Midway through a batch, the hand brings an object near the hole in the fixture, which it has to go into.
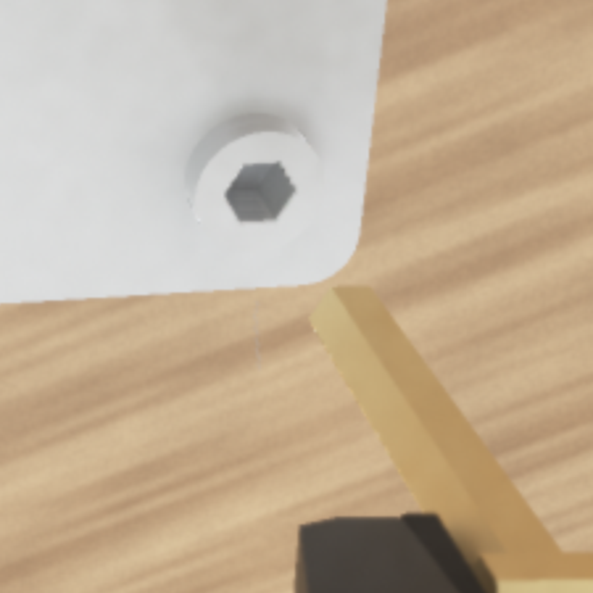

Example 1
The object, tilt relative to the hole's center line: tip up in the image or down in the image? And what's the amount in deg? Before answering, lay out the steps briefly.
Tip at (346, 316)
30 mm back along its center line: (453, 479)
If it were straight, that would be at (476, 523)
The difference has a component of 44.1 px up in the image
At about 12.75 px/mm, that's 44.1 / 12.75 = 3.5 mm
Its rear end leans asin(3.5 / 30) = 7° that way, so its tip points down in the image
Answer: 7° down
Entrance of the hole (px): (260, 193)
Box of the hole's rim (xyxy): [226, 163, 294, 222]
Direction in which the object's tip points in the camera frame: [0.02, -0.41, 0.91]
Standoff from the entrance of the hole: 25.0 mm
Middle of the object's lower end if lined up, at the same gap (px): (336, 316)
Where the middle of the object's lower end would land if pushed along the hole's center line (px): (269, 192)
